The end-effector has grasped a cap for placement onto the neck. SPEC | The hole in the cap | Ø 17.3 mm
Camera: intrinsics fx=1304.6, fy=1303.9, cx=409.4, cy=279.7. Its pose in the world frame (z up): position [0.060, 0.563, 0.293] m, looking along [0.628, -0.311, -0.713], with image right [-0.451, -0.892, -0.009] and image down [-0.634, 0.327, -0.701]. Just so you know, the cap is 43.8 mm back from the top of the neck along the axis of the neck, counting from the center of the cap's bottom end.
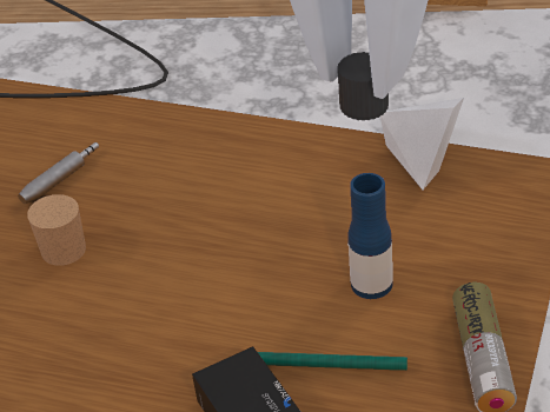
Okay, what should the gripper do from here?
Move the cap 0.6 mm nearer to the camera. Then guide it straight on.
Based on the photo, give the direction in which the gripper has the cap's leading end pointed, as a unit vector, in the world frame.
[0.00, 0.00, -1.00]
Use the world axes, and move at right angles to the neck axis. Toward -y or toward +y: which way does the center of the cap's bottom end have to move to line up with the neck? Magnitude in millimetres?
0.2 mm +y
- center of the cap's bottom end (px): (364, 105)
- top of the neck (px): (367, 183)
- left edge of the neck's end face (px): (350, 184)
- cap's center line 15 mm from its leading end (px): (363, 76)
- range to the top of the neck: 58.7 cm
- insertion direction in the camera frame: [0.01, 0.70, 0.71]
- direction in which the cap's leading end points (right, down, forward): [0.01, 0.70, 0.71]
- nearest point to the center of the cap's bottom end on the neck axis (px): (364, 106)
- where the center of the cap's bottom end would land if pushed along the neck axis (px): (367, 182)
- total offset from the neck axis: 0.6 mm
